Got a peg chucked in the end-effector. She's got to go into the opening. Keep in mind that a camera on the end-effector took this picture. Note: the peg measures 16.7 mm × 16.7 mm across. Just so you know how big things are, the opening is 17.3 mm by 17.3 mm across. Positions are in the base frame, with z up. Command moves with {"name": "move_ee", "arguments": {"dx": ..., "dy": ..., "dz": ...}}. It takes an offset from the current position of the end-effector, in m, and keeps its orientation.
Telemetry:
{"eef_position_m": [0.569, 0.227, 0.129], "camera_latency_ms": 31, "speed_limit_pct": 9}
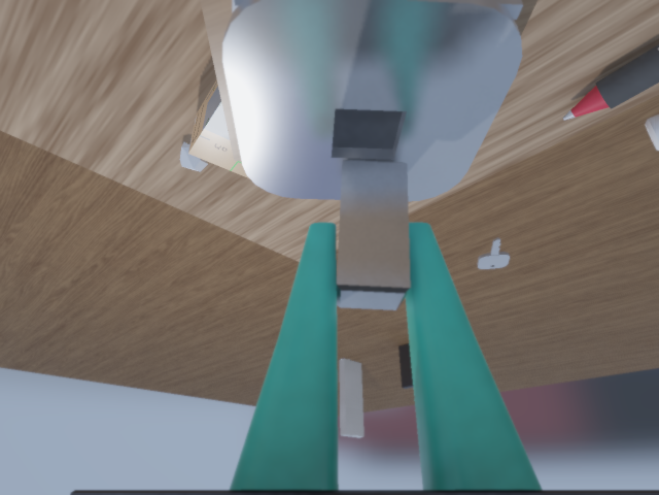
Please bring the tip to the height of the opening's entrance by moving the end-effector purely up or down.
{"name": "move_ee", "arguments": {"dx": 0.000, "dy": 0.000, "dz": -0.004}}
